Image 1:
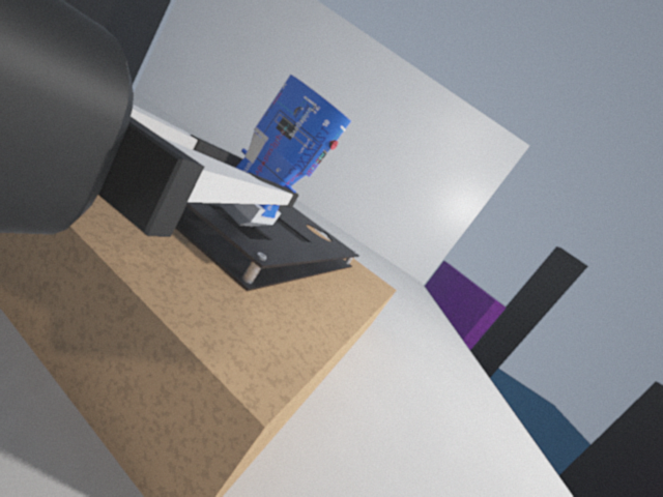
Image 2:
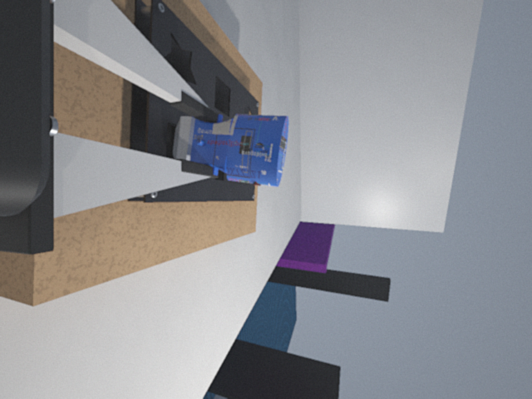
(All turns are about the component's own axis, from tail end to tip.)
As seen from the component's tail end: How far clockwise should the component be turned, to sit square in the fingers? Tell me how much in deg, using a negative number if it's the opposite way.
0
